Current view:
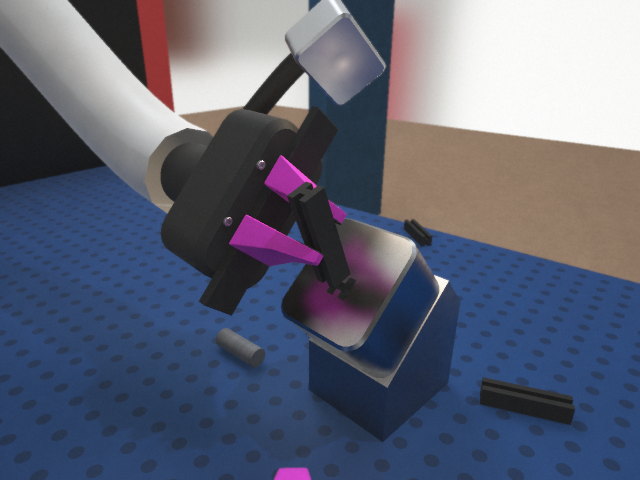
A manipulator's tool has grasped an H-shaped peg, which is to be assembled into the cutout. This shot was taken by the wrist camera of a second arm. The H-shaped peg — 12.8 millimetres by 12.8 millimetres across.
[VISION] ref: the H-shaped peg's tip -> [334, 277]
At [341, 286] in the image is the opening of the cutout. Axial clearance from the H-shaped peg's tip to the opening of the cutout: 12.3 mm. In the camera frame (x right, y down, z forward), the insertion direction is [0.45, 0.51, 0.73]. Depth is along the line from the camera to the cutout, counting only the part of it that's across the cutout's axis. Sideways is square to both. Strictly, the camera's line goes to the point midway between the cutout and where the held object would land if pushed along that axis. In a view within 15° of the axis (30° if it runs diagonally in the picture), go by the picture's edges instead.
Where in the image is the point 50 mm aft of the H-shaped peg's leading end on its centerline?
[308, 201]
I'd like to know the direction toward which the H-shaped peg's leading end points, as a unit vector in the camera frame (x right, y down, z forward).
[0.26, 0.76, 0.60]
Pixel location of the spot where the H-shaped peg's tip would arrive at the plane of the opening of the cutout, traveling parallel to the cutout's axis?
[343, 287]
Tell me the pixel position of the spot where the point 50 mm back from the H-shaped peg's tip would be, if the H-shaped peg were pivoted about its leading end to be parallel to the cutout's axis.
[286, 227]
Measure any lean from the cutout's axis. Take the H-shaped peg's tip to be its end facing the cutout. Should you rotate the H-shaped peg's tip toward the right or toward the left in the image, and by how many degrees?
Toward the right, 18.6°
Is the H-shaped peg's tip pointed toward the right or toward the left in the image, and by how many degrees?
Toward the left, 18.6°
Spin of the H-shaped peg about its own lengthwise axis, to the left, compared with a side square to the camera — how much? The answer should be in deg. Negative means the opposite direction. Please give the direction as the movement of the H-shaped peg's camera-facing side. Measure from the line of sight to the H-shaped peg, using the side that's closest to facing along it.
-33.3
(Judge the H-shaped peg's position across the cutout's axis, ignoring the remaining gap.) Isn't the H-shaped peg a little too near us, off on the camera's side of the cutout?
Yes
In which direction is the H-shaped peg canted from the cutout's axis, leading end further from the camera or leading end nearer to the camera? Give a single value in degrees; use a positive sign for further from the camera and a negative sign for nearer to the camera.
-6.9
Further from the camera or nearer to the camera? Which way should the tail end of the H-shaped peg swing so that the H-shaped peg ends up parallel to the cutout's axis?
nearer
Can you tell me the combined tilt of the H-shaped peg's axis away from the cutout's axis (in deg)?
19.8 degrees
